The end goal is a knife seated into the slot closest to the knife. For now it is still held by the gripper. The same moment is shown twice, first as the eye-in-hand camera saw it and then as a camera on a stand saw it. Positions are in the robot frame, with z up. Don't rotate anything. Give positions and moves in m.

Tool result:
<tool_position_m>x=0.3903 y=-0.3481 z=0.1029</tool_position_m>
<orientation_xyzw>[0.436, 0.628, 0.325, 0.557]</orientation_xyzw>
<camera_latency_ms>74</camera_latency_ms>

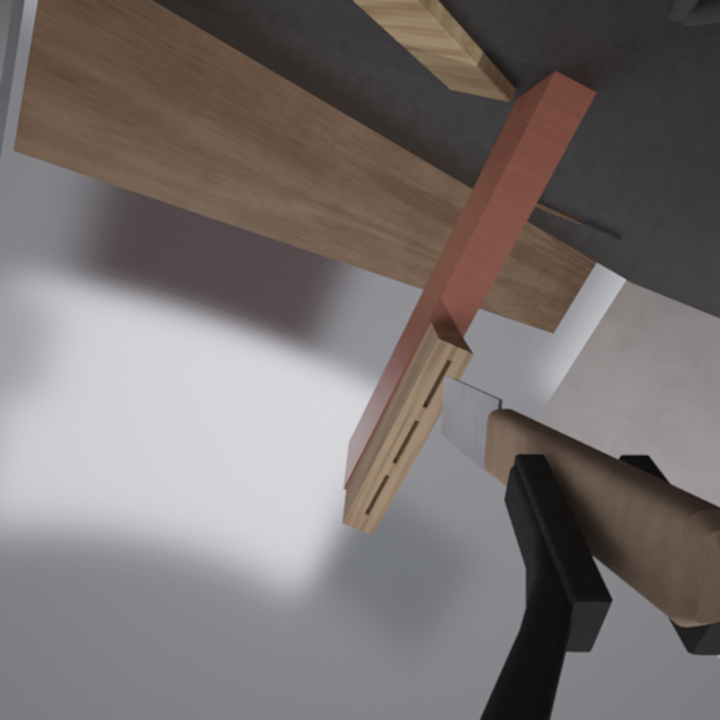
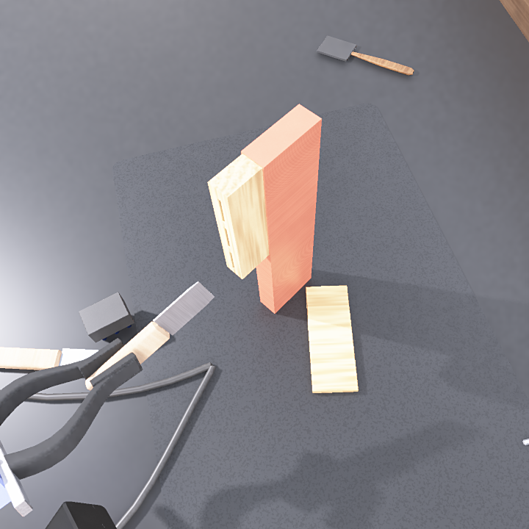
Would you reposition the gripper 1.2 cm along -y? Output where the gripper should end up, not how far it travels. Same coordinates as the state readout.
x=0.3903 y=-0.3601 z=0.1029
